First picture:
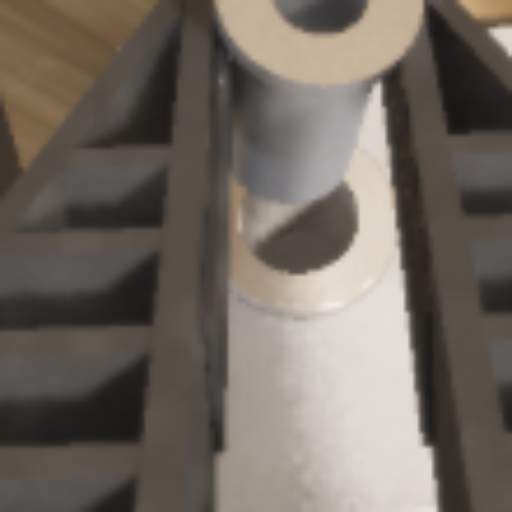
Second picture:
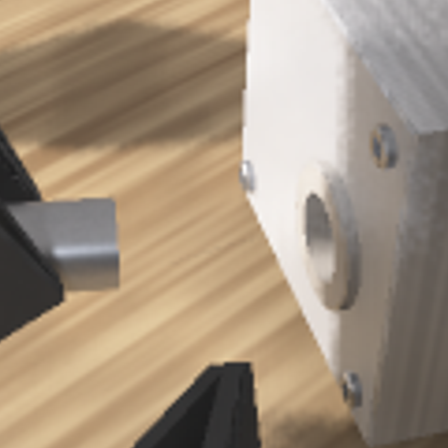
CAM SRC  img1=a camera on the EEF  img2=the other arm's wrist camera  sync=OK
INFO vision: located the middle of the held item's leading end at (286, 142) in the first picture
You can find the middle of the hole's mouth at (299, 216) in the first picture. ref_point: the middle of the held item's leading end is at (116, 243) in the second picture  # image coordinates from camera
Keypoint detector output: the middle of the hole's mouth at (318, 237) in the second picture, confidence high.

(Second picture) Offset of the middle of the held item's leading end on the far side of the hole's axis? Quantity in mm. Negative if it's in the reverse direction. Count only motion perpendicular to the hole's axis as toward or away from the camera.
-2.7
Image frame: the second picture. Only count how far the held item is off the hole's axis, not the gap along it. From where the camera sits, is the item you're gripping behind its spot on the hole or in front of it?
In front
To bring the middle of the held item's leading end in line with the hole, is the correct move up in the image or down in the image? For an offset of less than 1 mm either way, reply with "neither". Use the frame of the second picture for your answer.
down
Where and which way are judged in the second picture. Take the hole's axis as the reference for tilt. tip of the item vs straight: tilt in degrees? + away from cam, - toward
-7°
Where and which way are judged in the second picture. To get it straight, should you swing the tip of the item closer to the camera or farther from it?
farther
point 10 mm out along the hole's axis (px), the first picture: (293, 174)
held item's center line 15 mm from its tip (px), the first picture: (305, 58)
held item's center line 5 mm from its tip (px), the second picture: (75, 245)
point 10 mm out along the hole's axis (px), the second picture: (243, 249)
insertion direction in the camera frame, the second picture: [0.94, -0.17, 0.30]
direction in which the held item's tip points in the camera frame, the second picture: [0.98, -0.07, 0.19]
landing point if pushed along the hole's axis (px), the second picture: (321, 210)
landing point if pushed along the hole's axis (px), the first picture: (302, 258)
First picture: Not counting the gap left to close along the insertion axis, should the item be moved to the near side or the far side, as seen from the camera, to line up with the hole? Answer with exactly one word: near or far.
far
